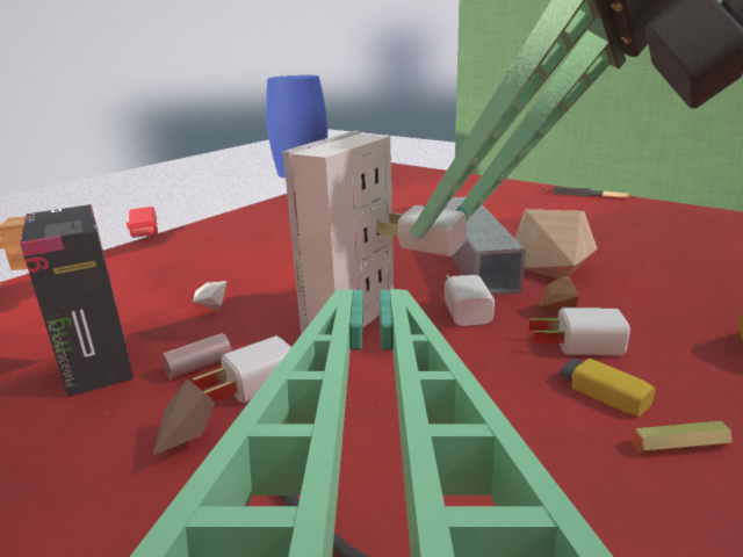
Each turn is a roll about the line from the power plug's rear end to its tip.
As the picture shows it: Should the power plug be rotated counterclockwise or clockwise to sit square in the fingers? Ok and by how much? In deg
Clockwise, 30°

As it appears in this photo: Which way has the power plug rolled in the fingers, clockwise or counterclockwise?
Counterclockwise

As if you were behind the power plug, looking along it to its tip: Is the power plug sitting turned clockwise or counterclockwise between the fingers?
Counterclockwise

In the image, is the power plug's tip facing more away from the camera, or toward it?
Away

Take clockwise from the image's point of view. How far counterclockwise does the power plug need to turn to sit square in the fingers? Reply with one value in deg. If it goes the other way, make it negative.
-30
